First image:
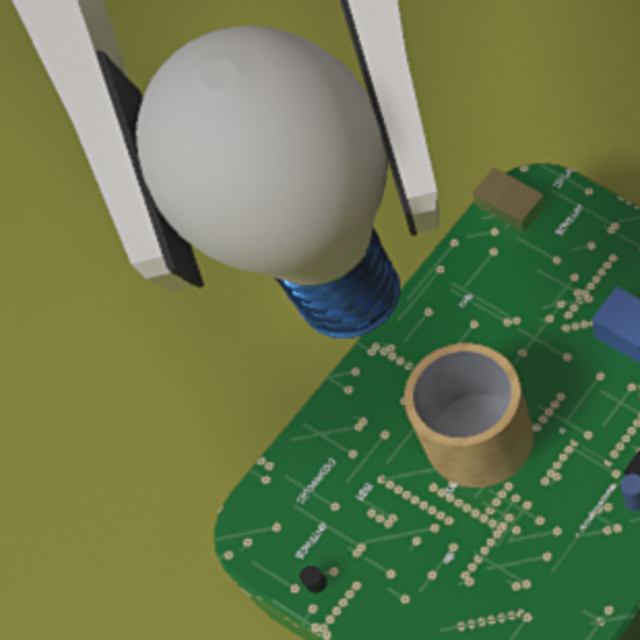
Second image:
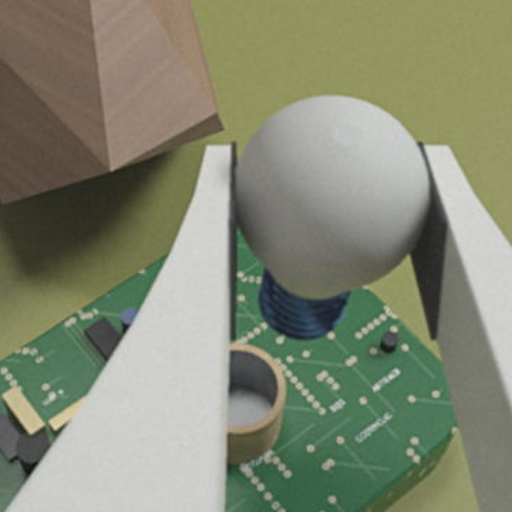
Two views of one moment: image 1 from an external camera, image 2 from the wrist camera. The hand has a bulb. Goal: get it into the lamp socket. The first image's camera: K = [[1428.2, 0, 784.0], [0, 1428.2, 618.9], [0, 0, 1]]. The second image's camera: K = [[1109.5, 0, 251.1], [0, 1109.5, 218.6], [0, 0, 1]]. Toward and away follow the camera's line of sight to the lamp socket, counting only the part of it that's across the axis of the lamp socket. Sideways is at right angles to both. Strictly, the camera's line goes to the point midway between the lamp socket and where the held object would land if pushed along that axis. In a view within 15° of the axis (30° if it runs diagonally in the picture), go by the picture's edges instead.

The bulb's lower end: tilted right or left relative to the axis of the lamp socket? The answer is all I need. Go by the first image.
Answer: right
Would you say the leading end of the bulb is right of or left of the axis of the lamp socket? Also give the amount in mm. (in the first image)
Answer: left, 8.8 mm
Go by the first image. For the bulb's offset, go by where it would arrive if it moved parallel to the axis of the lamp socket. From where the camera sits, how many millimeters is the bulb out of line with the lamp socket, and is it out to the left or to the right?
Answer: 8.8 mm, to the left
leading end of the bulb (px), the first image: [350, 295]
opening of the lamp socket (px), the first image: [462, 394]
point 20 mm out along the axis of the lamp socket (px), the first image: [435, 325]
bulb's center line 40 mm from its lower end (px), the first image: [231, 95]
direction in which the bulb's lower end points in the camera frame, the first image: [0.02, 0.31, 0.95]
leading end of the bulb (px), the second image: [300, 304]
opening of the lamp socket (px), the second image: [237, 387]
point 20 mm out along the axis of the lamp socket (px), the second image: [241, 335]
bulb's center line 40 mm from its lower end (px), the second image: [342, 149]
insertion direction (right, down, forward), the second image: [-0.04, 0.55, 0.83]
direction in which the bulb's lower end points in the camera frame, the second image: [-0.10, 0.55, 0.83]
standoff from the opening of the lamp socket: 31.8 mm
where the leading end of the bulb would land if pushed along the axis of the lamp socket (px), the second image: [286, 389]
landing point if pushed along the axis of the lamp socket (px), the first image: [405, 408]
